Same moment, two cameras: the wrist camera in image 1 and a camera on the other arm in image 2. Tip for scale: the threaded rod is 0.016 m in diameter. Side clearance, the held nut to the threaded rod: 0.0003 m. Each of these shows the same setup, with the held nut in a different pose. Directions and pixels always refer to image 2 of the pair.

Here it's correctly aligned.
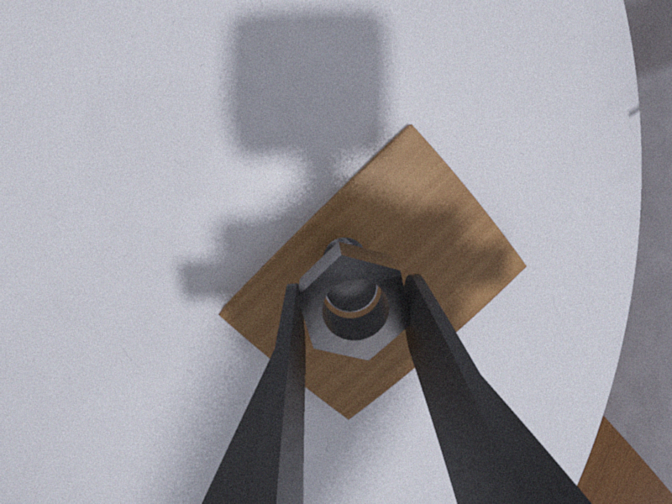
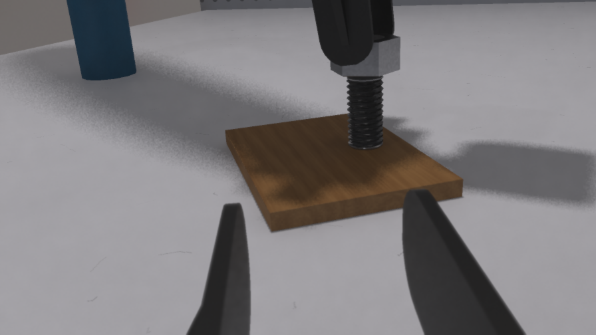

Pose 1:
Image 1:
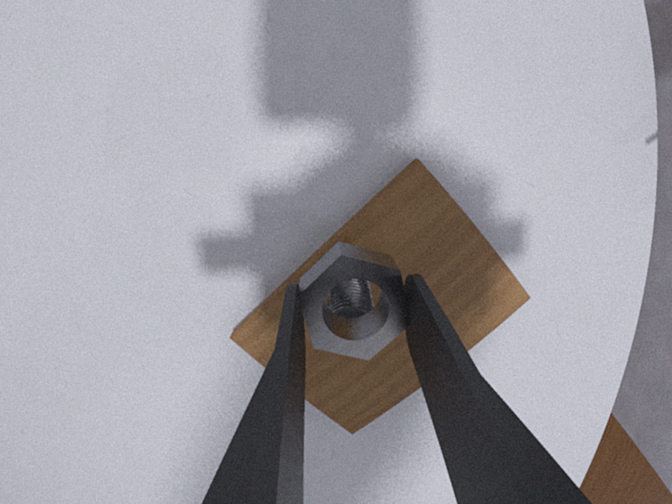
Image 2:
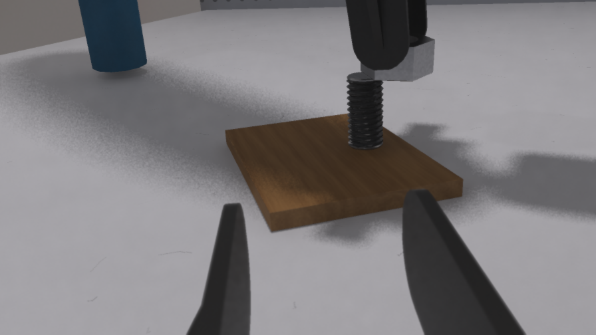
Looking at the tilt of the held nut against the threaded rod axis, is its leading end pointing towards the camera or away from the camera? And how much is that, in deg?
4 degrees away
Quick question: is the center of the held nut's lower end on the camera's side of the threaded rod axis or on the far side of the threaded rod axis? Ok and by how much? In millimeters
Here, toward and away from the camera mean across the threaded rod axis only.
5 mm to the camera's side
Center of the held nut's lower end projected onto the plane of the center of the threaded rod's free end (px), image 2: (396, 76)
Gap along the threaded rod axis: 2 mm

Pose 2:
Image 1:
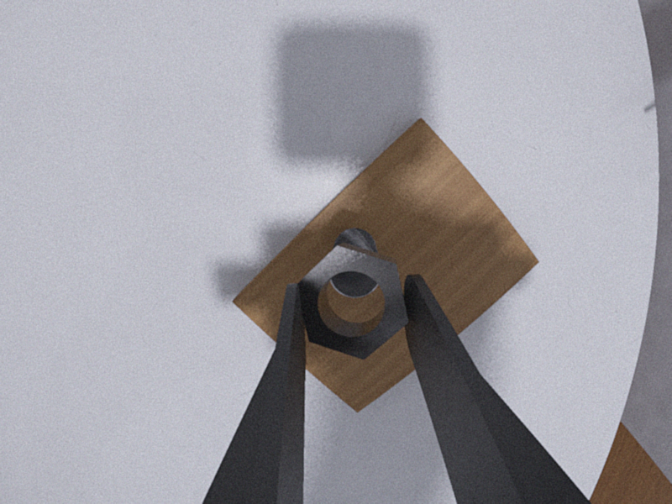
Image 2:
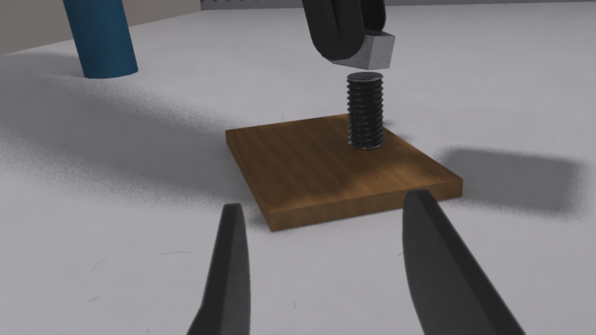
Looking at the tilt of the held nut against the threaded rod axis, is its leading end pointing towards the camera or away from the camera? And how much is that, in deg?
2 degrees towards
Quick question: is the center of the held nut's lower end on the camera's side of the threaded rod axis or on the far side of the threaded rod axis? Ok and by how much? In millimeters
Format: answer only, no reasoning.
1 mm to the far side
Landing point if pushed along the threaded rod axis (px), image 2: (355, 74)
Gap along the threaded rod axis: 5 mm

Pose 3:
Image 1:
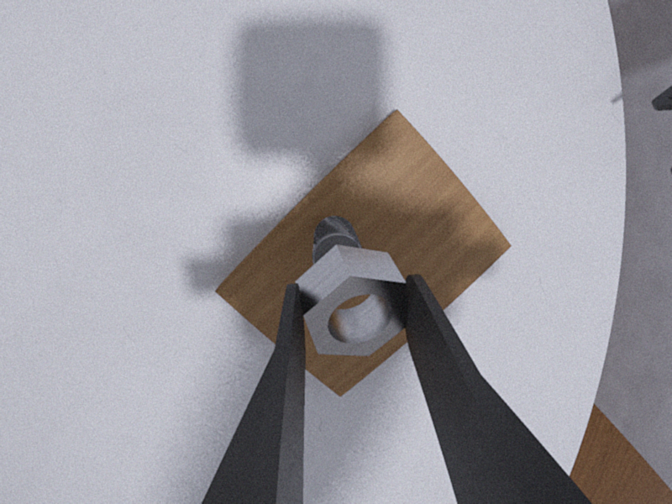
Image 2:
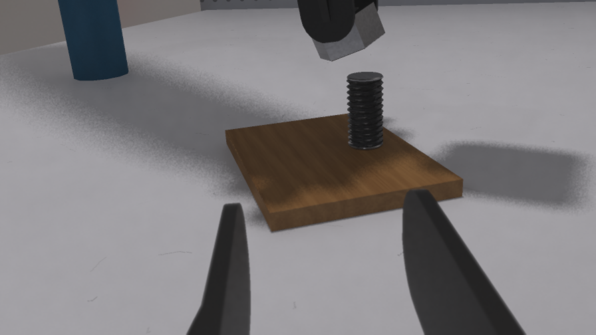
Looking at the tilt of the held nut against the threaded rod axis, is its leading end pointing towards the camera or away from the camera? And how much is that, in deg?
3 degrees away
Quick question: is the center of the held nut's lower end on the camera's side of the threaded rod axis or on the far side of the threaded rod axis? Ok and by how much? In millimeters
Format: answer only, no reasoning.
0 mm
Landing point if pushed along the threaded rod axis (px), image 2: (352, 75)
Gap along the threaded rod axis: 12 mm

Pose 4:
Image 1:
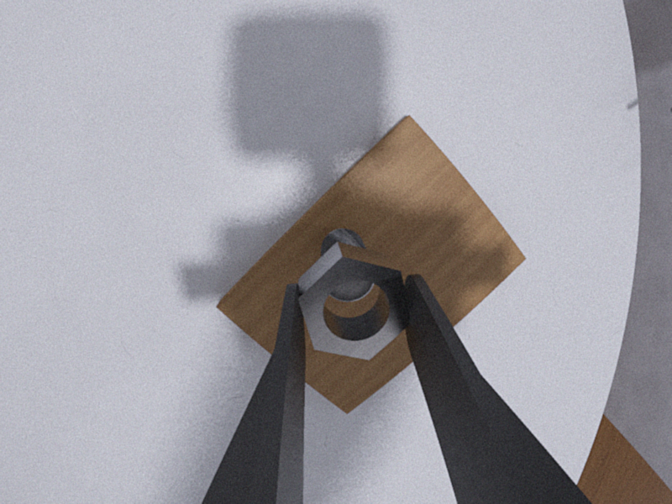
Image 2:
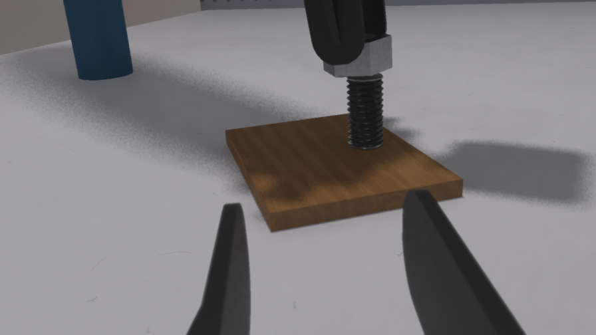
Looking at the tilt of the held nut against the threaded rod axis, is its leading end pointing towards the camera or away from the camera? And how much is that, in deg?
2 degrees away
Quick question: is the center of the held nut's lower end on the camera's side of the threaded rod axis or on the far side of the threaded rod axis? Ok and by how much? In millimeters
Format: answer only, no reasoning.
1 mm to the far side
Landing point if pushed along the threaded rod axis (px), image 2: (357, 75)
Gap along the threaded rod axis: 2 mm

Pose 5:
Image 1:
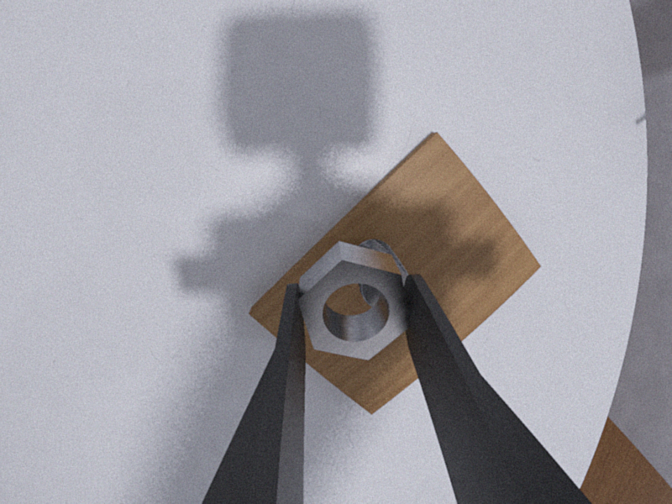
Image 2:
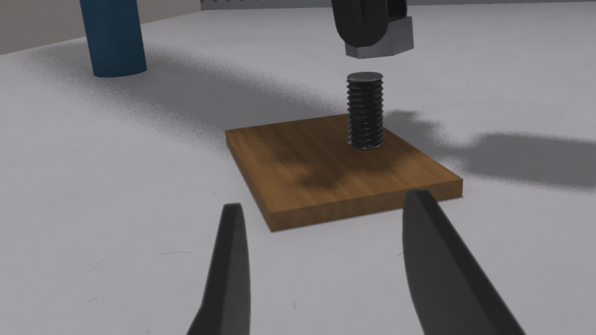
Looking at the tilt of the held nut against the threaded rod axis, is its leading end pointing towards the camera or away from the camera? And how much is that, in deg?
2 degrees towards
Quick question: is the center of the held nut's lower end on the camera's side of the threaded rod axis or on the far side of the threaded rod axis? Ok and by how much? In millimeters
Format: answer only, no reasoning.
9 mm to the far side
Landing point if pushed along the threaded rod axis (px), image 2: (379, 70)
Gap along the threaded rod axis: 8 mm
